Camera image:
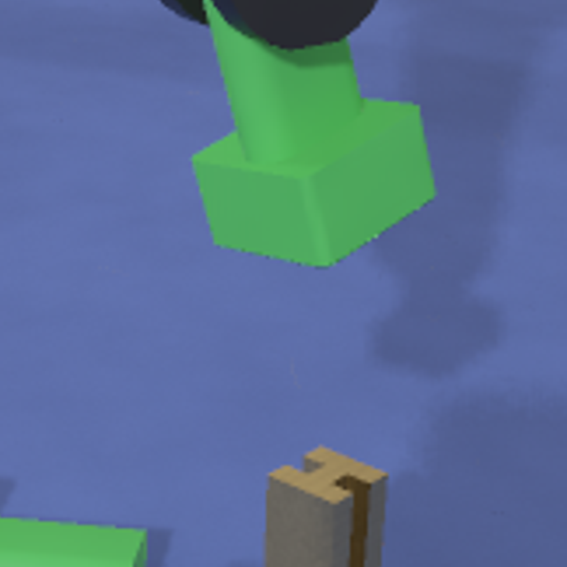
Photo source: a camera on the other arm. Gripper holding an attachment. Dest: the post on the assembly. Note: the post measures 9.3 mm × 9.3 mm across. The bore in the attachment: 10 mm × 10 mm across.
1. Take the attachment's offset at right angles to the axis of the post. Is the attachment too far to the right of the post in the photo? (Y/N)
N

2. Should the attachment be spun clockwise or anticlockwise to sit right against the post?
anticlockwise

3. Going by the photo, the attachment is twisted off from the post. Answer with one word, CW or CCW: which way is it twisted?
CW

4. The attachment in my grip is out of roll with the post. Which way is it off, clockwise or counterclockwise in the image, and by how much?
Clockwise, by 6°.

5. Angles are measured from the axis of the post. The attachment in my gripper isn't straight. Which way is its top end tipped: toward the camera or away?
Toward the camera.

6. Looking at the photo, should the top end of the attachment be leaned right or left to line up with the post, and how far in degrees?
Right, 15°

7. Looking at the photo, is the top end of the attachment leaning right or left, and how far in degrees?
Left, 15°

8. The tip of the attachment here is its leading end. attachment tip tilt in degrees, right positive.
15
